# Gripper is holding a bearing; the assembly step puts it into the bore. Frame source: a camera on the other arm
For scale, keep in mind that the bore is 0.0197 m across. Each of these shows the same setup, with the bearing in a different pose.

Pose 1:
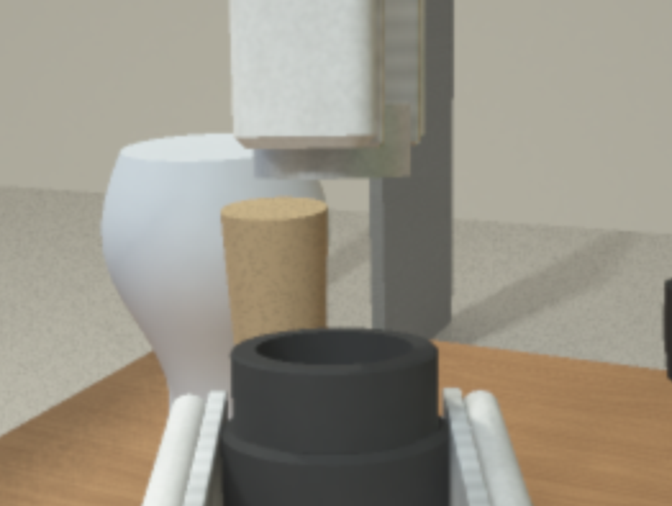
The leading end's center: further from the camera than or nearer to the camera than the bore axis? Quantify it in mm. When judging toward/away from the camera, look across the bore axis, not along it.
0.0 mm
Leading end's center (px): (331,175)
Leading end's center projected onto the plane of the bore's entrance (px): (334,346)
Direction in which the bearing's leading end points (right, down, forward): [0.01, 0.98, 0.17]

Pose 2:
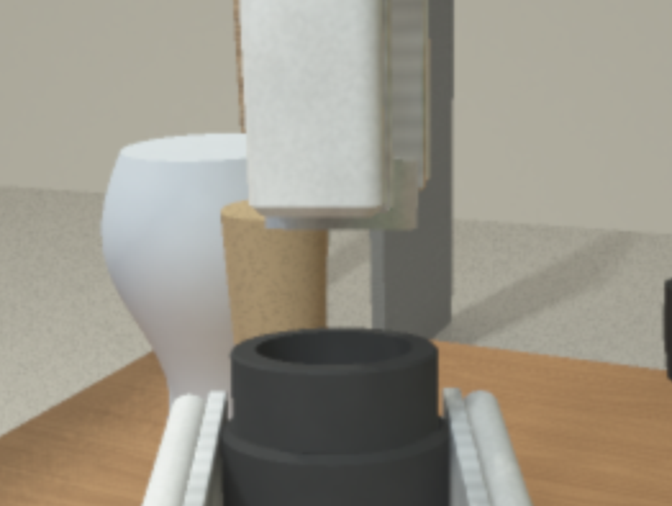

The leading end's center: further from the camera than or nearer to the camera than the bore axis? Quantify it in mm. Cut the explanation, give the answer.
Further, 3.6 mm
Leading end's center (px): (341,228)
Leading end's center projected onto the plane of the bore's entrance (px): (342,340)
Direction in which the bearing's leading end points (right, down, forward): [0.00, 0.99, 0.11]

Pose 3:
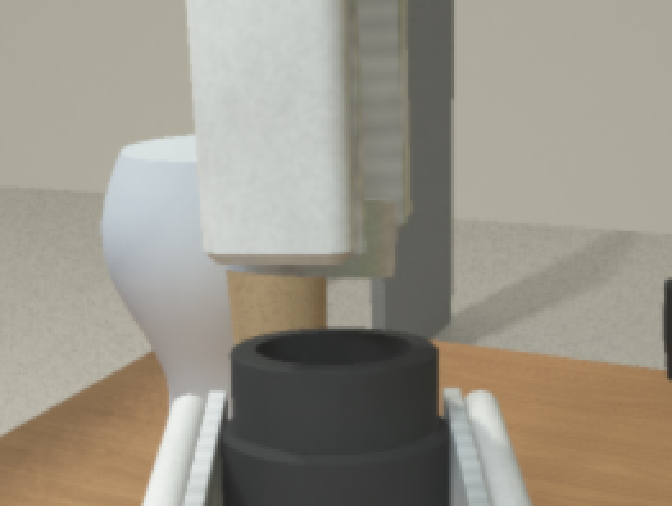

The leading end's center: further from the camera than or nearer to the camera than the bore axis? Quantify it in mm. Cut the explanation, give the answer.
Nearer, 9.3 mm
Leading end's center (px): (309,271)
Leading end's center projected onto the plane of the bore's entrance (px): (311,364)
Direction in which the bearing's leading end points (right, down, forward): [-0.04, 0.99, 0.10]

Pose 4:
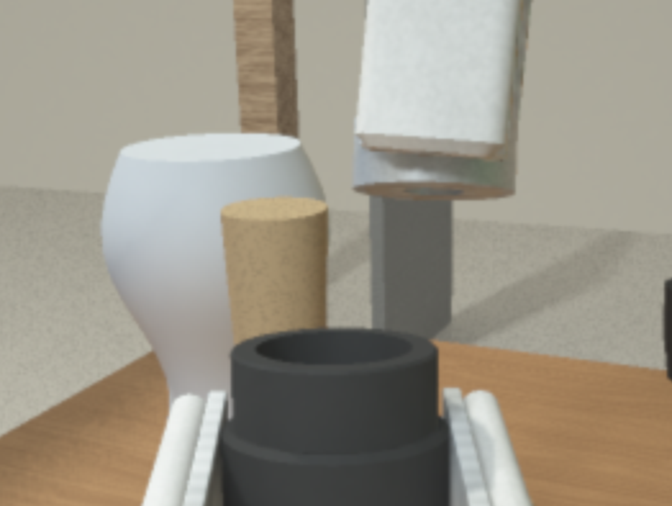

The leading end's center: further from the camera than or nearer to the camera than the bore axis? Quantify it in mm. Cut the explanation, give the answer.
Nearer, 3.0 mm
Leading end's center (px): (433,191)
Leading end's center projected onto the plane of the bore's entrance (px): (432,351)
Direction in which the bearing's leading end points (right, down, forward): [-0.04, 1.00, 0.01]
